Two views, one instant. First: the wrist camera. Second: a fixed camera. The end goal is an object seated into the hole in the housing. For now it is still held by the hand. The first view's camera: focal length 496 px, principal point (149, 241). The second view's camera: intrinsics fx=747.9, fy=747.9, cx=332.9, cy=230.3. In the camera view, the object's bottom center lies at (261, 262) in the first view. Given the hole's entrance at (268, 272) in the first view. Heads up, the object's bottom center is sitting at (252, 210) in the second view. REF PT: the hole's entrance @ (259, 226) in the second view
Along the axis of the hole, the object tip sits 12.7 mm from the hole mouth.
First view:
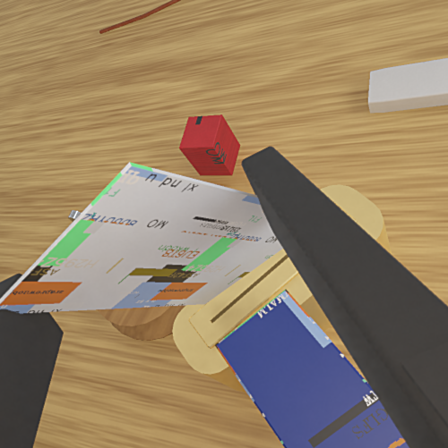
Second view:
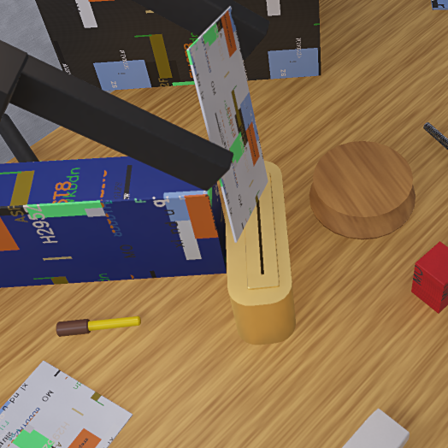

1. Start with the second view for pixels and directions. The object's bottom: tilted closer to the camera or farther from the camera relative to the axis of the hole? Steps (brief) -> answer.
If it were straight, the object would be seen about 39° from end-on
It's seen about 61° from end-on
Its rear end leans 61 - 39 = 22° farther from the camera, so its bottom points closer to the camera
Answer: closer
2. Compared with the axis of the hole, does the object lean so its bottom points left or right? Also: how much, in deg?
right, 4°
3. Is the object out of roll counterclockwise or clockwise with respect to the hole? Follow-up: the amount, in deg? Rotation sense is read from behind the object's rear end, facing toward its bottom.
clockwise, 15°
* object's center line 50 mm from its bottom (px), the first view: (163, 256)
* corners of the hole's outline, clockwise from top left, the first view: (211, 319), (324, 221), (327, 223), (214, 321)
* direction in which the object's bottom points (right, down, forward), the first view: [0.67, 0.06, 0.74]
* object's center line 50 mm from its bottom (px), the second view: (229, 109)
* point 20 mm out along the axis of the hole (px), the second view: (255, 200)
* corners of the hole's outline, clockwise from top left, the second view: (255, 184), (258, 184), (264, 272), (260, 273)
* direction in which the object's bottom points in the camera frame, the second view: [0.14, 0.84, 0.52]
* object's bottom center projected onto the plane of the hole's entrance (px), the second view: (255, 226)
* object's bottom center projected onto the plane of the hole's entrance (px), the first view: (272, 276)
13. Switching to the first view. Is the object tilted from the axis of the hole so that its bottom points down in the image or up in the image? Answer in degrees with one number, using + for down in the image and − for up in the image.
-16
